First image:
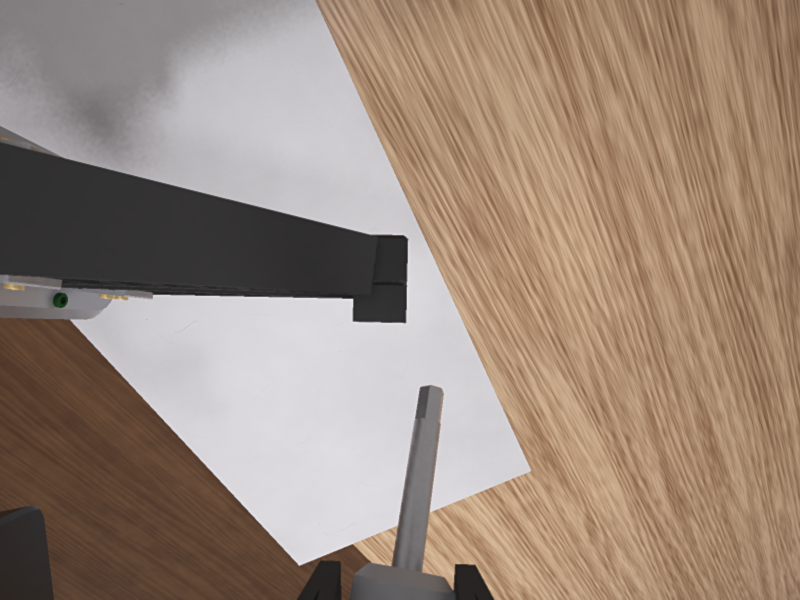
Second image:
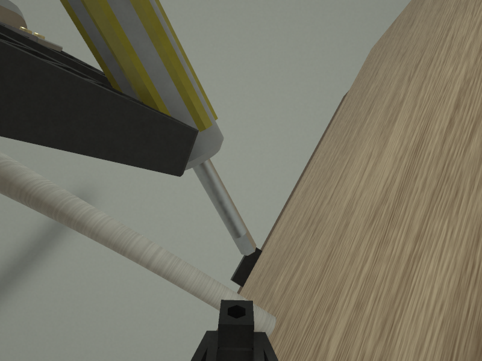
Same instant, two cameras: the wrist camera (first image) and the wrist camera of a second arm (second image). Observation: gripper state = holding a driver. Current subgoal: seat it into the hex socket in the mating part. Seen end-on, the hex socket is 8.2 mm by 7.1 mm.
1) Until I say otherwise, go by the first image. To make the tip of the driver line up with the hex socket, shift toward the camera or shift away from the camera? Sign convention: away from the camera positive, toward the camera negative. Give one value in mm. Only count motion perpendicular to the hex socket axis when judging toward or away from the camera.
-4.9
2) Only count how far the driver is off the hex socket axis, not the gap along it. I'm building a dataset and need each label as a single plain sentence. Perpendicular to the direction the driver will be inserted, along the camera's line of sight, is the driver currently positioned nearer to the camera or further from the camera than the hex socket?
It is positioned further from the camera.
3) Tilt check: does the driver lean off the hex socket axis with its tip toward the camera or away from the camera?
Away
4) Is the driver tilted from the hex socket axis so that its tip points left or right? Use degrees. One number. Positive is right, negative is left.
8
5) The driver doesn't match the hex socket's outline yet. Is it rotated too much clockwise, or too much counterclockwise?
It's rotated too much clockwise.
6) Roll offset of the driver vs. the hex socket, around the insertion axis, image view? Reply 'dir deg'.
cw 16
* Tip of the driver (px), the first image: (432, 388)
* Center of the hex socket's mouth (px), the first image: (380, 322)
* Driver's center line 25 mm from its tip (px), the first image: (419, 478)
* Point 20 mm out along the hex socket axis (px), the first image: (378, 394)
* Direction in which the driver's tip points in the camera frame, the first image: [0.17, -0.85, 0.50]
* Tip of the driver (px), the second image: (249, 250)
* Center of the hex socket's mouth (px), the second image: (236, 311)
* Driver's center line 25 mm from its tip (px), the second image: (223, 203)
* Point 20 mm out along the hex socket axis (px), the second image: (238, 265)
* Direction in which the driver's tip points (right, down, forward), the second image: [0.43, 0.84, 0.33]
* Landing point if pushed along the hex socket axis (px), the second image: (247, 289)
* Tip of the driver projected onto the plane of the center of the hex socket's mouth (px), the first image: (433, 323)
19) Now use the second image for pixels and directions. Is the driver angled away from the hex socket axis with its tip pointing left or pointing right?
Right
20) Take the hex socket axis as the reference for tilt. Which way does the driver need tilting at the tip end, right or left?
Left
